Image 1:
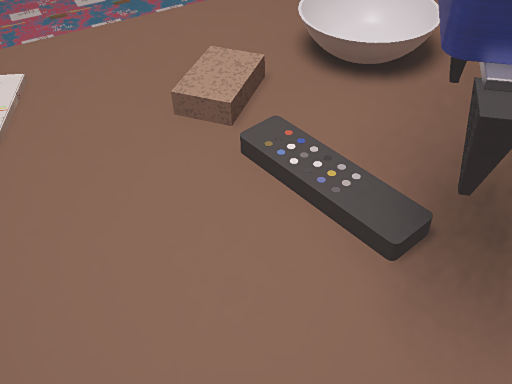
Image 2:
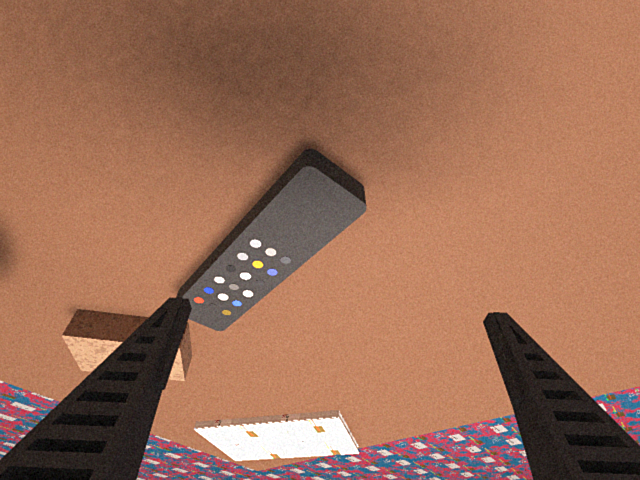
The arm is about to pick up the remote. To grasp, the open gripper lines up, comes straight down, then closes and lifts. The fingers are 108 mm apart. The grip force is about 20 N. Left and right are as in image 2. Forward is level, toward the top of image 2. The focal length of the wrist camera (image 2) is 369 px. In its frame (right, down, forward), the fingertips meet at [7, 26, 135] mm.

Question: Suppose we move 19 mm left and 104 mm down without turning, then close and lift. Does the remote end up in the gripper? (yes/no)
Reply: no
